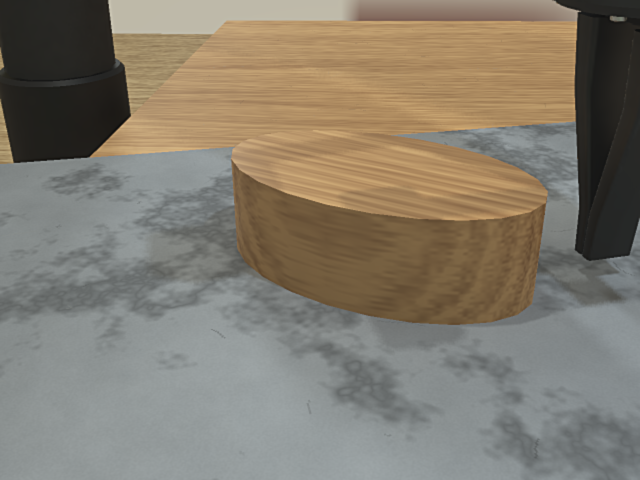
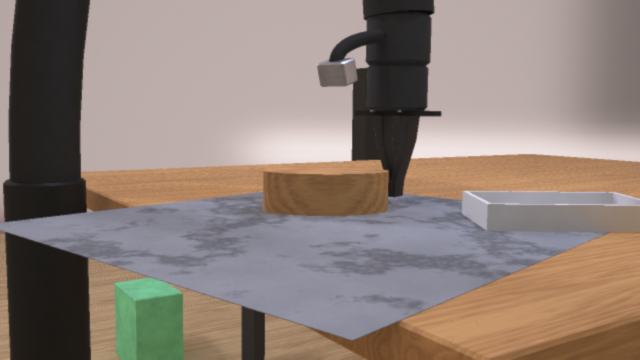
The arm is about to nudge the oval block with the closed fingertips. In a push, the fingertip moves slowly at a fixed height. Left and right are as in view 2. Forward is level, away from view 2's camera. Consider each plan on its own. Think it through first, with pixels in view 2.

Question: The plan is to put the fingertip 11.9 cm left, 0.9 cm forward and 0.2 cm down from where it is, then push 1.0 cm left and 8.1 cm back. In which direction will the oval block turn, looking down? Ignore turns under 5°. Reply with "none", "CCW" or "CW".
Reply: Center of mass: (326, 190)
Path: (289, 195) to (275, 206)
Looking along the push, its line passes 4.8 cm right of the center of mass.
Pushing on the right turns it counterclockwise.
Answer: CCW

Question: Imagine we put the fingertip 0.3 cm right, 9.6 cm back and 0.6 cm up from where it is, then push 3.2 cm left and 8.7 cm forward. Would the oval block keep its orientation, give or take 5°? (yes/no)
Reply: Center of mass: (326, 190)
Path: (409, 203) to (369, 191)
Looking along the push, its line passes 5.9 cm right of the center of mass.
Pushing on the right turns it counterclockwise.
Answer: no

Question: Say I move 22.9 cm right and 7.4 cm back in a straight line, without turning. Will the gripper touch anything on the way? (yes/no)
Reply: Path of the gripper's tip: (394, 196) to (629, 208)
Height above the table: 0.9 cm to 0.9 cm
After 15.5 cm, a finger hits the tray at (545, 191).
Answer: yes

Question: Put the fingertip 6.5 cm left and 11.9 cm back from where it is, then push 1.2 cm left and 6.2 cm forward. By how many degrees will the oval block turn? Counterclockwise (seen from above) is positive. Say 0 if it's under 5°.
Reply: Center of mass: (326, 190)
Path: (339, 211) to (326, 202)
Looking along the push, its line passes 0.2 cm left of the center of mass.
That leaves almost no lever to turn it.
Answer: 0

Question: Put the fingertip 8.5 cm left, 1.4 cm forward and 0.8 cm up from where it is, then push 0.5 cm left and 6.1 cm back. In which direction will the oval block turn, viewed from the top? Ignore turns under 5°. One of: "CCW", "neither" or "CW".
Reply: Center of mass: (326, 190)
Path: (319, 186) to (314, 193)
Looking along the push, its line passes 1.2 cm right of the center of mass.
Pushing on the right turns it counterclockwise.
Answer: CCW

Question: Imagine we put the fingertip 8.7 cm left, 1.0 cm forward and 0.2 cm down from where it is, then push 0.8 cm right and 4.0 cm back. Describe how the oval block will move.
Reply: Center of mass: (326, 190)
Path: (317, 195) to (324, 200)
Looking along the push, its line passes 0.1 cm left of the center of mass.
That leaves almost no lever to turn it.
Answer: It slides along with almost no turn.
